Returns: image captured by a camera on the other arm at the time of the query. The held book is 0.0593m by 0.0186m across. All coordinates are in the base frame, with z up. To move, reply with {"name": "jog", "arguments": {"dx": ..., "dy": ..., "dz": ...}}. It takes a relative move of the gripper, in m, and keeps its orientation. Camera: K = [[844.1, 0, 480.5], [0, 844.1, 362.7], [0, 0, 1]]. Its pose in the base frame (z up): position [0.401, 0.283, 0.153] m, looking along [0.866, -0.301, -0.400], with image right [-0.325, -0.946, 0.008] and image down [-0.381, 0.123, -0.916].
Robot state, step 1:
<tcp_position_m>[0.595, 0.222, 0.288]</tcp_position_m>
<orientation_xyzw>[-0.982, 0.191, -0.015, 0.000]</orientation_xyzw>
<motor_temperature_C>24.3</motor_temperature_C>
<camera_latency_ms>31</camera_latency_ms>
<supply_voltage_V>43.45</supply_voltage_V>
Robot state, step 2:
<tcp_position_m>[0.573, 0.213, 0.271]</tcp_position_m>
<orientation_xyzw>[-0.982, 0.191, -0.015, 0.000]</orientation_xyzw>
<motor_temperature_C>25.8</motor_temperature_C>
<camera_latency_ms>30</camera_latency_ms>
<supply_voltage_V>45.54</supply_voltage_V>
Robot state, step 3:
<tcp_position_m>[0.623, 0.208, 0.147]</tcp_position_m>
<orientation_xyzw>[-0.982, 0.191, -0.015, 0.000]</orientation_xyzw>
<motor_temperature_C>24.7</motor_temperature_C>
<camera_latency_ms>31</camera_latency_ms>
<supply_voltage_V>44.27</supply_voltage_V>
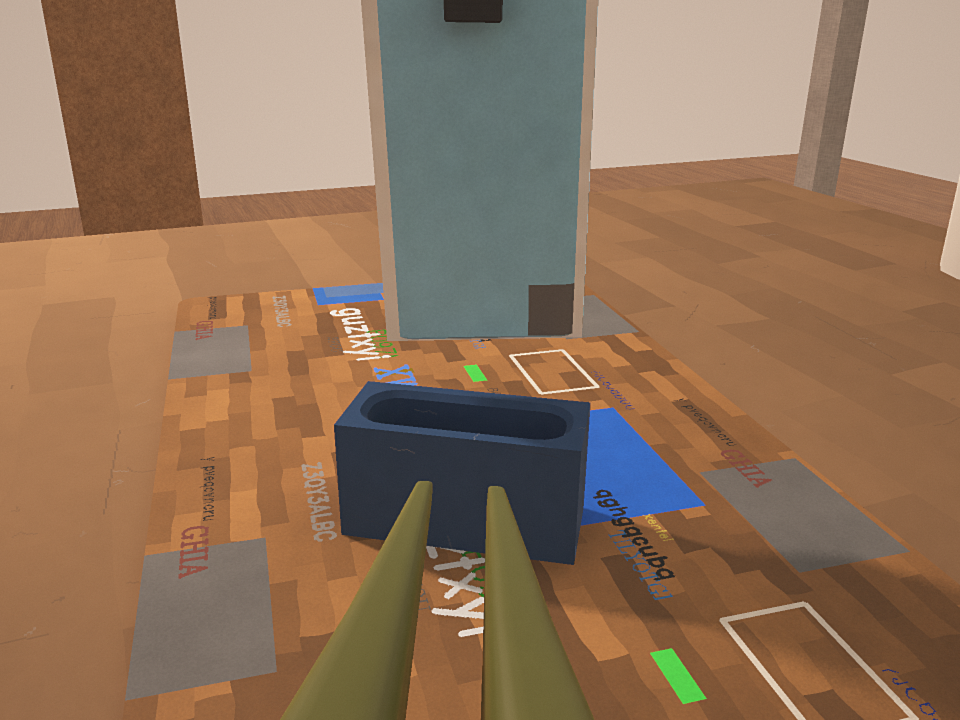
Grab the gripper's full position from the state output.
[0.623, 0.208, 0.147]
